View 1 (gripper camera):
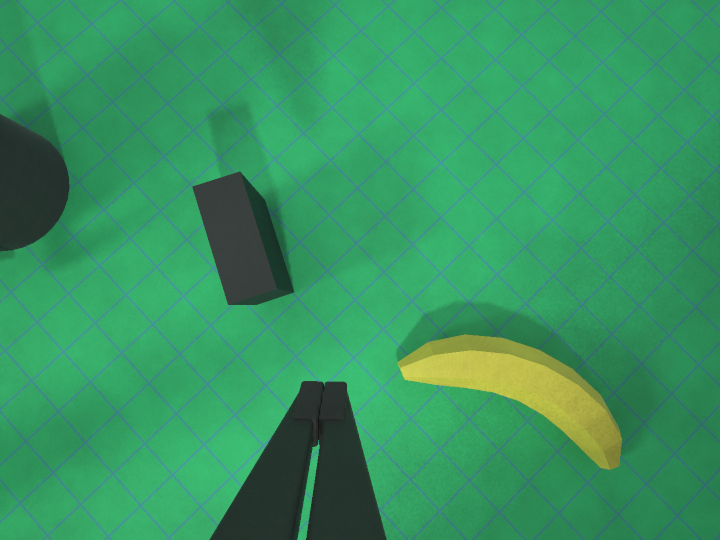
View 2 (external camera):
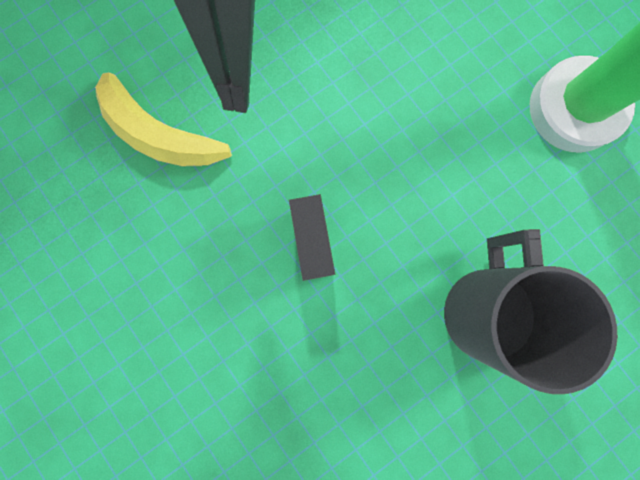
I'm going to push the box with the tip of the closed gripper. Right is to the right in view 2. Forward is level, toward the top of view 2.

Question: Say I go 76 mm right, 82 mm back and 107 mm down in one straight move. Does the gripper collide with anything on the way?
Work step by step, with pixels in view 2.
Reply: Path of the gripper's tip: [236, 106] to [348, 253]
Height above the table: 133 mm to 26 mm
After 107 mm, a finger hits the box at [315, 212].
Answer: Yes.
